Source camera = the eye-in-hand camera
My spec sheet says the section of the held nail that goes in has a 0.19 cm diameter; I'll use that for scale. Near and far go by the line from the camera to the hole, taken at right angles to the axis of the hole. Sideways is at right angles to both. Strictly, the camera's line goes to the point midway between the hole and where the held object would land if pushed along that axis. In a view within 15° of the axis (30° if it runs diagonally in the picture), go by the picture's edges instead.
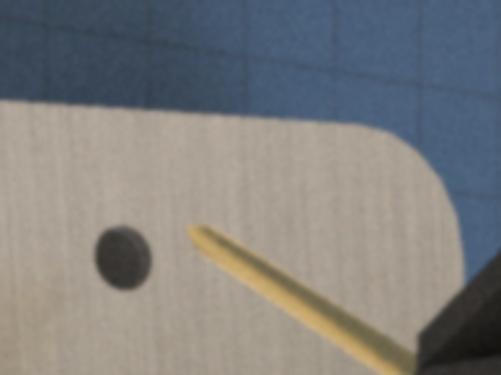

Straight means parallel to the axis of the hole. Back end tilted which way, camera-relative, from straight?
Toward the camera.
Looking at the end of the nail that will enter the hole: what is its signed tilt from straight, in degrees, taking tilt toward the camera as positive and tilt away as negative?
-11.4°
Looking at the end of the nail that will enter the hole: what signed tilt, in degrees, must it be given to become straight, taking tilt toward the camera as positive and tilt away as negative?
11.4°
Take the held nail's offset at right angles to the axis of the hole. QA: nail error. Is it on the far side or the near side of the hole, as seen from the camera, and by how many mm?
Near side, 0.8 mm
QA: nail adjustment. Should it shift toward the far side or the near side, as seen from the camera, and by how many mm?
Far side, 0.8 mm
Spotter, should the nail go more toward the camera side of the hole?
No
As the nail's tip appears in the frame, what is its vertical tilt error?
Tip tilted up
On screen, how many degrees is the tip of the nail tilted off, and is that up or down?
22.0°, up
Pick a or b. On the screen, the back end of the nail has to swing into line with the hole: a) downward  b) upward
b
